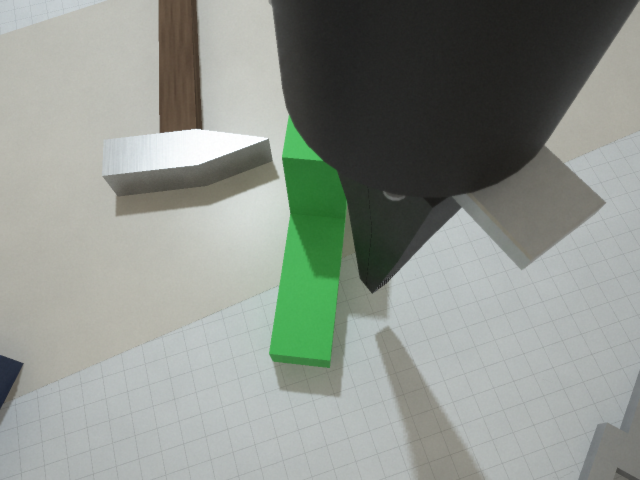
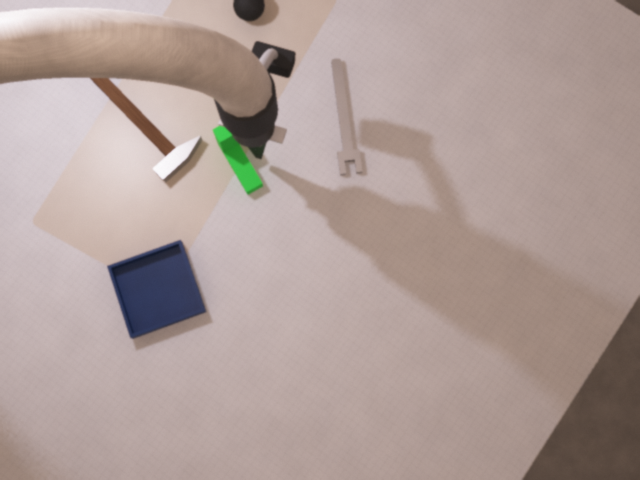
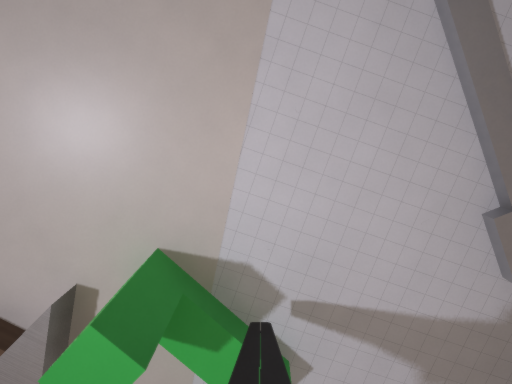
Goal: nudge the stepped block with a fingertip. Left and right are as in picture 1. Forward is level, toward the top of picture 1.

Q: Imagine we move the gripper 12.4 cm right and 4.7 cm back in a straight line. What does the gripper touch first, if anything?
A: Nothing
